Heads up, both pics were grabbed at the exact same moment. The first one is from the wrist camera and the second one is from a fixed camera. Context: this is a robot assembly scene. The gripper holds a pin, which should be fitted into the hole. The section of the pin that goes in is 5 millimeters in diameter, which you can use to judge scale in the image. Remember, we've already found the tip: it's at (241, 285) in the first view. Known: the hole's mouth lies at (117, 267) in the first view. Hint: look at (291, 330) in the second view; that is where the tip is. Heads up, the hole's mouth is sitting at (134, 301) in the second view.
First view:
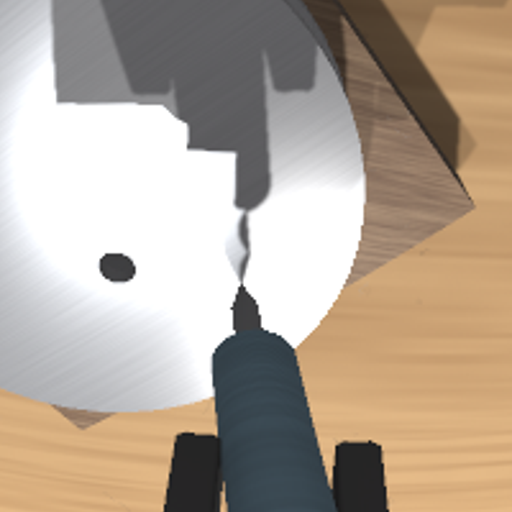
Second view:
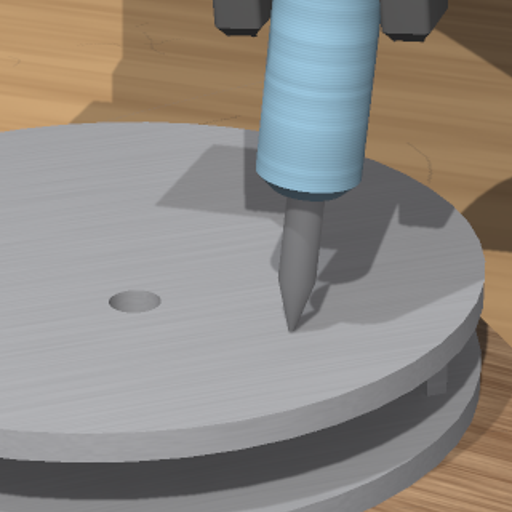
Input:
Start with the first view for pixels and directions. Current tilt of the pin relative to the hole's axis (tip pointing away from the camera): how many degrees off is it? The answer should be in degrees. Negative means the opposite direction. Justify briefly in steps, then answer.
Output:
Tip at (241, 285)
50 mm back along its center line: (276, 489)
If it were straight, that would be at (244, 500)
The difference has a component of 12.2 px nearer to the camera
At about 4.45 px/mm, that's 12.2 / 4.45 = 2.7 mm
Its back end leans asin(2.7 / 50) = 3° that way, so its tip points further from the camera
Final answer: 3
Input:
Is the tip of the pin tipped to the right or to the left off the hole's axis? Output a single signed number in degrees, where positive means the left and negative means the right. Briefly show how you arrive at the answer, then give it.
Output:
Tip at (241, 285)
50 mm back along its center line: (276, 489)
If it were straight, that would be at (244, 500)
The difference has a component of 29.9 px to the right
At about 7.56 px/mm, that's 29.9 / 7.56 = 4.0 mm
Its back end leans asin(4.0 / 50) = 5° that way, so its tip points to the left
Final answer: 5
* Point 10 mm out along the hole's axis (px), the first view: (108, 300)
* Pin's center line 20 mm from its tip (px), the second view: (306, 191)
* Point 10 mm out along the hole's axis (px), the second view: (133, 234)
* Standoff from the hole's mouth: 0.2 mm
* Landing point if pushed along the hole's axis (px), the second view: (291, 332)
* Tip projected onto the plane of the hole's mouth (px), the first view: (241, 284)
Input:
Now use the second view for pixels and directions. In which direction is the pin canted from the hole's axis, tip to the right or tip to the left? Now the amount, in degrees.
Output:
5° left
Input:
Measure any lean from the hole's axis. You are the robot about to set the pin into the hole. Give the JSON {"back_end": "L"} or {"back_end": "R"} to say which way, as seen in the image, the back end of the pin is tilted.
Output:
{"back_end": "R"}
